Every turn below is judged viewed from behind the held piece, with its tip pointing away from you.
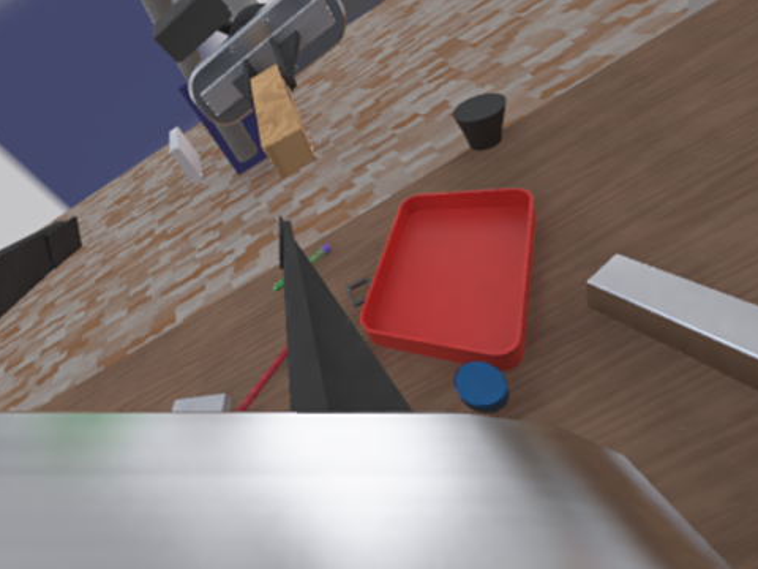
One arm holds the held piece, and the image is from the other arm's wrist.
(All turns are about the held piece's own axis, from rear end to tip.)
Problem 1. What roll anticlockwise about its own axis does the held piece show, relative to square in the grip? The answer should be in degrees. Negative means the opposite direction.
7.3
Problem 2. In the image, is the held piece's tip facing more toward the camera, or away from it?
Toward
